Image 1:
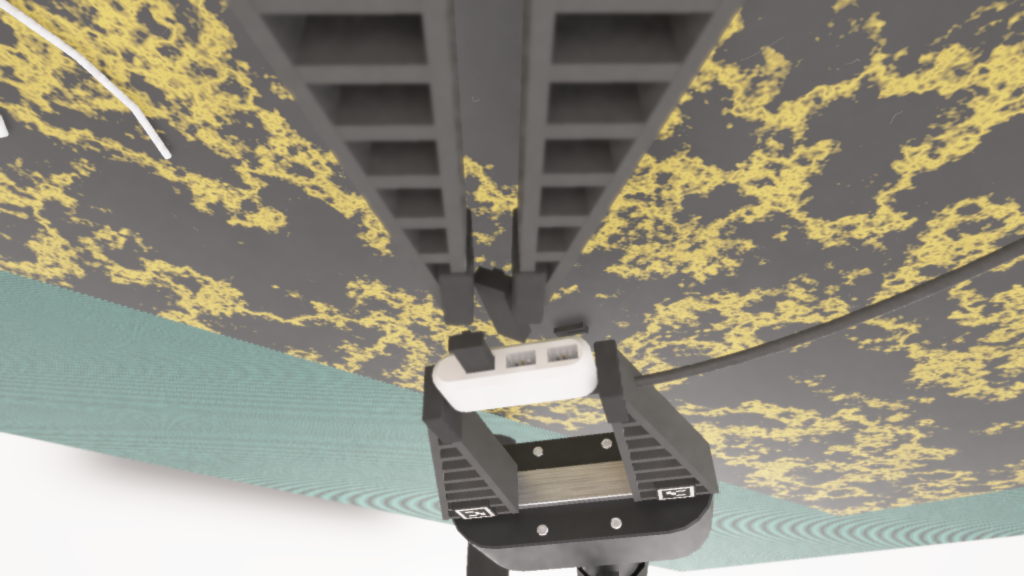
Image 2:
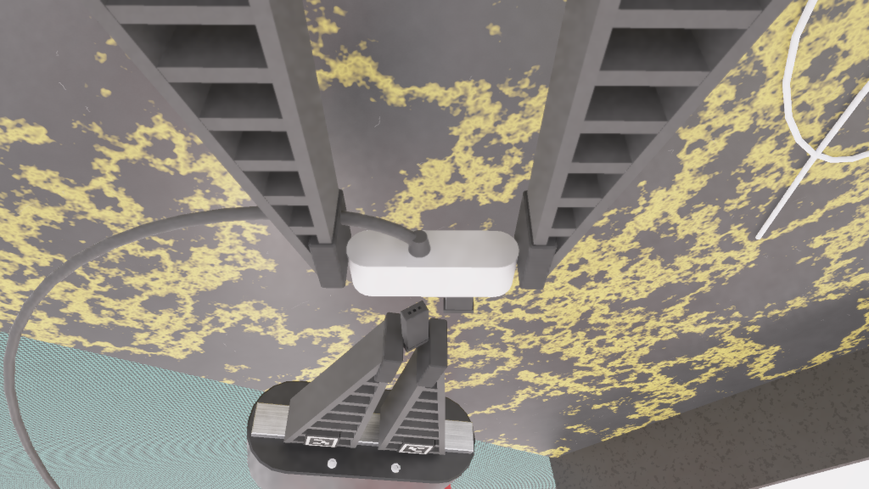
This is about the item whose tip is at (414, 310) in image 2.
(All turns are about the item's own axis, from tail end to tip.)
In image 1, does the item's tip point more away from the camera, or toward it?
away
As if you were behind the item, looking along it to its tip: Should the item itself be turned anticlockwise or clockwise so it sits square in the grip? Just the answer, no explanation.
anticlockwise
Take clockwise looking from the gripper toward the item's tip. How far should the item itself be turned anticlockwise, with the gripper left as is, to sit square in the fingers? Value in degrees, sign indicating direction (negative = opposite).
+31.2
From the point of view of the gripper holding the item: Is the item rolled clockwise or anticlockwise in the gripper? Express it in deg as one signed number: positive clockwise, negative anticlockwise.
+31.2
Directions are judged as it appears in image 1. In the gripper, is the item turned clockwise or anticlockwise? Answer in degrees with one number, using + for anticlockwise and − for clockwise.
-31.2
